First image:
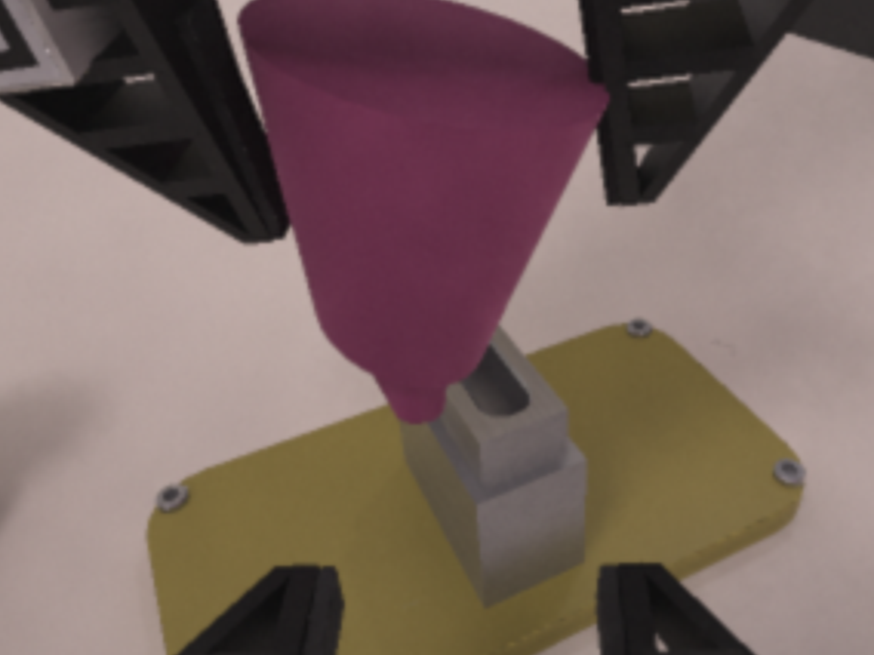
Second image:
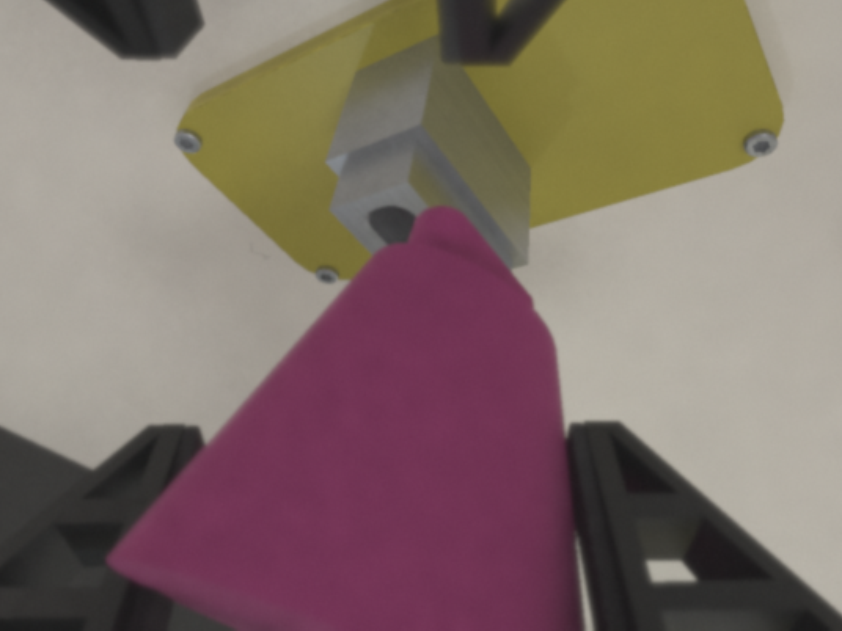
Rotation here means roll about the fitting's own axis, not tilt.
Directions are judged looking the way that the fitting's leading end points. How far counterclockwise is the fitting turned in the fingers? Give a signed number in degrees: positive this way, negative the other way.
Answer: 34
